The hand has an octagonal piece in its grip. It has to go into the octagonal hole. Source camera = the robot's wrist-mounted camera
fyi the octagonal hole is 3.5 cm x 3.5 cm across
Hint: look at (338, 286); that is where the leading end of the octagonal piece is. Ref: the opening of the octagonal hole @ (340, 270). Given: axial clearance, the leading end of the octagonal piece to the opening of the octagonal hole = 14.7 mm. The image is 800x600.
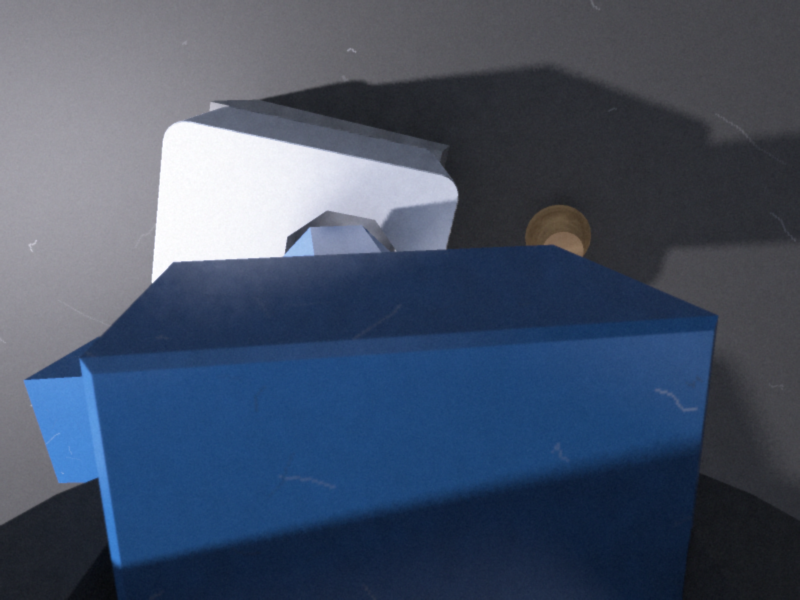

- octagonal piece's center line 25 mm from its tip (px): (345, 310)
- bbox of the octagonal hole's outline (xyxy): [281, 211, 399, 324]
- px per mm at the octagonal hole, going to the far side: 3.1
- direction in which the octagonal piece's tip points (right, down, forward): [-0.17, -0.25, 0.95]
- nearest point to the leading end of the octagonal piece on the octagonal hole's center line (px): (339, 286)
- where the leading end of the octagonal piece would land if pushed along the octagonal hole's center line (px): (340, 270)
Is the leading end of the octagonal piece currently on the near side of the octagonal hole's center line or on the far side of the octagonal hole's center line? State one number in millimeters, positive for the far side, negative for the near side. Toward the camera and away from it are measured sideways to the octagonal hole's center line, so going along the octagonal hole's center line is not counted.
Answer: 0.1
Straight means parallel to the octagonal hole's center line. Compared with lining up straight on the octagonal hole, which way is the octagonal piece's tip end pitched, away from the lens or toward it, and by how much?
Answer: Away from the lens, 7°
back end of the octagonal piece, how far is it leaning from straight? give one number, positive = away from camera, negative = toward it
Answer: -7°
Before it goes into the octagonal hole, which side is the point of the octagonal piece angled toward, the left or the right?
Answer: It's angled toward the left.
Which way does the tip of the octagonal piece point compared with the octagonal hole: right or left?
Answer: Left
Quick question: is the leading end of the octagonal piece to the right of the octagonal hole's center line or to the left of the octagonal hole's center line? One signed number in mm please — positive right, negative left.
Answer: -0.1
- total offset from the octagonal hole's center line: 0.1 mm
